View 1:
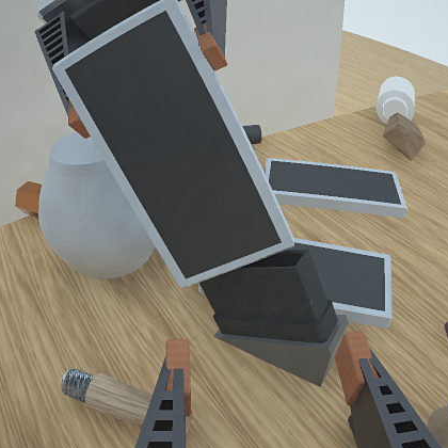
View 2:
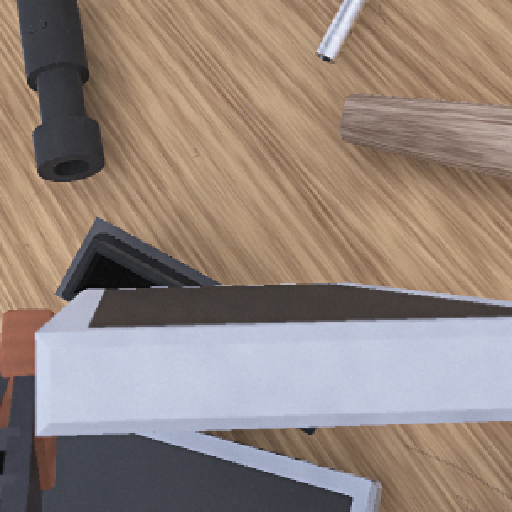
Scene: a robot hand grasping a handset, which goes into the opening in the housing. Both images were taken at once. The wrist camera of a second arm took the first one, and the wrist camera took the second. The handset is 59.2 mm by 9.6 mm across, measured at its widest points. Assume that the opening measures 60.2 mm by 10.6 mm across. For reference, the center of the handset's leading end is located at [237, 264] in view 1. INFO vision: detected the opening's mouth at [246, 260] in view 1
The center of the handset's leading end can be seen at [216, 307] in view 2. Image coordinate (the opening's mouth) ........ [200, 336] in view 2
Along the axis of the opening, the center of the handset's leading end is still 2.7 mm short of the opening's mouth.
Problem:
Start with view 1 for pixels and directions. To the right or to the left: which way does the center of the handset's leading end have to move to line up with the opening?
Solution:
right

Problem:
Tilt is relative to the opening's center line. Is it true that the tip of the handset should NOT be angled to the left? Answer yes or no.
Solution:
no

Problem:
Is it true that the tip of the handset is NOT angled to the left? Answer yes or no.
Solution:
yes

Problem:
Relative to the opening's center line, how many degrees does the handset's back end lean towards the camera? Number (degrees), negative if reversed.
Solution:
0.2

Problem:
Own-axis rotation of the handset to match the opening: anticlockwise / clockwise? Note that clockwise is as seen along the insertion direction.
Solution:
clockwise

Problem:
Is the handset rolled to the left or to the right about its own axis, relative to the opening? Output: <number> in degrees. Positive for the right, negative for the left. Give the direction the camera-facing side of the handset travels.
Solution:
29.9

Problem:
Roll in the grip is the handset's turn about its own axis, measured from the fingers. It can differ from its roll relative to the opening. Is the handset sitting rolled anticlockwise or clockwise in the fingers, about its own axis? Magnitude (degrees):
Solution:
0.0°

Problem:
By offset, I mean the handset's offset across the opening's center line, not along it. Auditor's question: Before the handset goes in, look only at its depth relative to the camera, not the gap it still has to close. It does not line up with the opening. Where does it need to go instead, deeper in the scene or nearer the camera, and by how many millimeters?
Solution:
Deeper in the scene, 5.5 mm

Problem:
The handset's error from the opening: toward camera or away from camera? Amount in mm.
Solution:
Toward camera, 5.5 mm.

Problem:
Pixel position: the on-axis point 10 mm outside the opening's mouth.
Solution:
[239, 243]

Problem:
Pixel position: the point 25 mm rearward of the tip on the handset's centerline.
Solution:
[214, 221]

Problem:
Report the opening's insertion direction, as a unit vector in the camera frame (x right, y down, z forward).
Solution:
[0.41, 0.82, 0.39]

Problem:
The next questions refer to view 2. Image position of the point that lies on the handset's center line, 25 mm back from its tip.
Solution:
[229, 314]

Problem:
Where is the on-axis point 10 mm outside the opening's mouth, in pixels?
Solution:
[202, 340]

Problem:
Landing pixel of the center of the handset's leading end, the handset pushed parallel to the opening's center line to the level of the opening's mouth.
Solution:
[215, 306]

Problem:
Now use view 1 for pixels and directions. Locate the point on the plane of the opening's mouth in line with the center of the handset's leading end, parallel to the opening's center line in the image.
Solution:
[239, 269]
